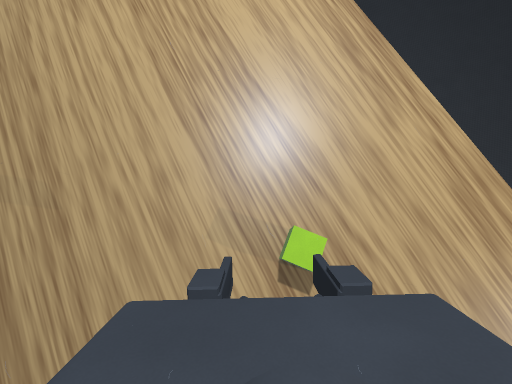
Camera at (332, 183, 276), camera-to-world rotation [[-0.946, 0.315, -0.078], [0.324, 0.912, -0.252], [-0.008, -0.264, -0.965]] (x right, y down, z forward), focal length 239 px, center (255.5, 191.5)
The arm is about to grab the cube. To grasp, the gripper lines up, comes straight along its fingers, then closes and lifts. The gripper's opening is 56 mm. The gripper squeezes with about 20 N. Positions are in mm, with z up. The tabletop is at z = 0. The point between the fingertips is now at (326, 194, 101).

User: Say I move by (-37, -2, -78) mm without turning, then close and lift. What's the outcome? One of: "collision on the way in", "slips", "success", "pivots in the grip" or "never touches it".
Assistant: success
